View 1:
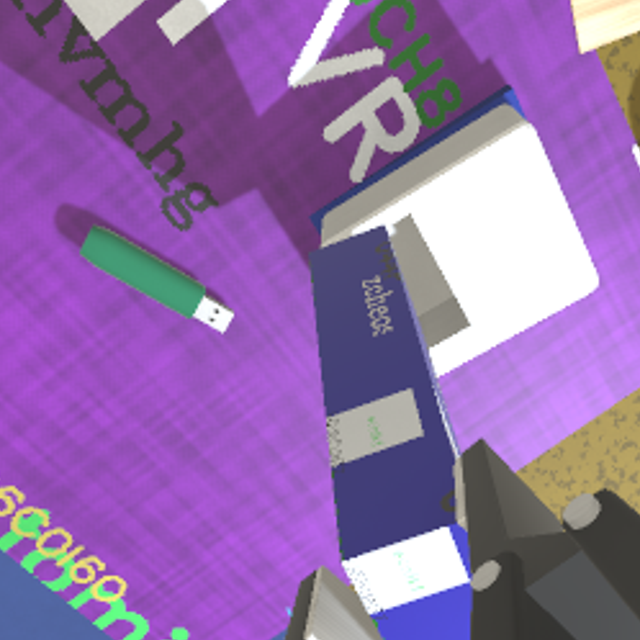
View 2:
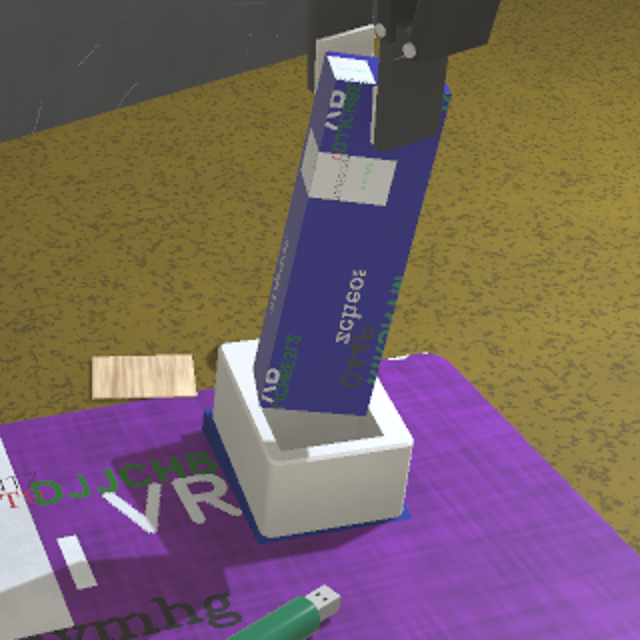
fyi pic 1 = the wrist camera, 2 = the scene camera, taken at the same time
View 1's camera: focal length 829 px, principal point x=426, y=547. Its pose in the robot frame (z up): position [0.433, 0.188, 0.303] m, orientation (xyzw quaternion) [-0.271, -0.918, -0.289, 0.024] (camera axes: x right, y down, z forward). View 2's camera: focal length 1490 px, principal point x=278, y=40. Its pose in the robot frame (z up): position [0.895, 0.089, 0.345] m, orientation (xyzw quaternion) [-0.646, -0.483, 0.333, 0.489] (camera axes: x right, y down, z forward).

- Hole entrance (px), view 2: x=322, y=422
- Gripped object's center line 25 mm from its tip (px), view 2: x=322, y=336
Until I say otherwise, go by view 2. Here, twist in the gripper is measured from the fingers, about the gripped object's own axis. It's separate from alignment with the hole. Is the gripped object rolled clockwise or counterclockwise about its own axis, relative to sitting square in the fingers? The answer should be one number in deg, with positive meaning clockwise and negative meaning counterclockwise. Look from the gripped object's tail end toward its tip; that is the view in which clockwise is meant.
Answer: 24
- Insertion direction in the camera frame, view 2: [-0.09, 0.90, 0.42]
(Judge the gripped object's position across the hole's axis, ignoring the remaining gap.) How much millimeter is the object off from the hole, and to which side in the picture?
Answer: 6 mm to the left
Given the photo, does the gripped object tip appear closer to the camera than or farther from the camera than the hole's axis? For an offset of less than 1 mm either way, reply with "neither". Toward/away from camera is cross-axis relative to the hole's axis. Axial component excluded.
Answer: Closer
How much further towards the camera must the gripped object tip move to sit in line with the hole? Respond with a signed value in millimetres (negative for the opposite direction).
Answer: -12
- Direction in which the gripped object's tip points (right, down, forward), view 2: [-0.19, 0.91, 0.37]
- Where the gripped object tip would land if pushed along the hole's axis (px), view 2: x=302, y=441
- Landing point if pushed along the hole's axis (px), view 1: x=368, y=276
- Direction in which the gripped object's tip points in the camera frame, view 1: [-0.15, -0.65, 0.74]
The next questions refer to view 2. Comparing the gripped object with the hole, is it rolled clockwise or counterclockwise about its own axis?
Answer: Clockwise
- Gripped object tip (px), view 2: x=308, y=392
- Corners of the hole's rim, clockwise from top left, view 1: x=341, y=254, x=410, y=213, x=471, y=325, x=407, y=361
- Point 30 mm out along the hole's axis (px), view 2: x=330, y=359
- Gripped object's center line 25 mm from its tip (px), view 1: x=379, y=339
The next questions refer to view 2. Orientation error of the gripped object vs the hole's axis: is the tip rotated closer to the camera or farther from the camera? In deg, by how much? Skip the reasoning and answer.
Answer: 3 degrees closer
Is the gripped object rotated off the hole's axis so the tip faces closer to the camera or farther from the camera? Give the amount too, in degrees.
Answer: 3 degrees closer
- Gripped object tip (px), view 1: x=370, y=300
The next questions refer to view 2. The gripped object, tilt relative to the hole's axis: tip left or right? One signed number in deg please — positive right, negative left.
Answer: -6
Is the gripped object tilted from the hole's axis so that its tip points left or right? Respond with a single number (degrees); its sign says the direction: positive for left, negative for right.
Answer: 6
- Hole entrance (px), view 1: x=408, y=291
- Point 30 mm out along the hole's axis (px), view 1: x=415, y=324
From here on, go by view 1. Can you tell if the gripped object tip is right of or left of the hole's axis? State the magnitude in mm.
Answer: 12 mm left
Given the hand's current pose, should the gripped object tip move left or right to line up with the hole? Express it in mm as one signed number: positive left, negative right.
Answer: -12
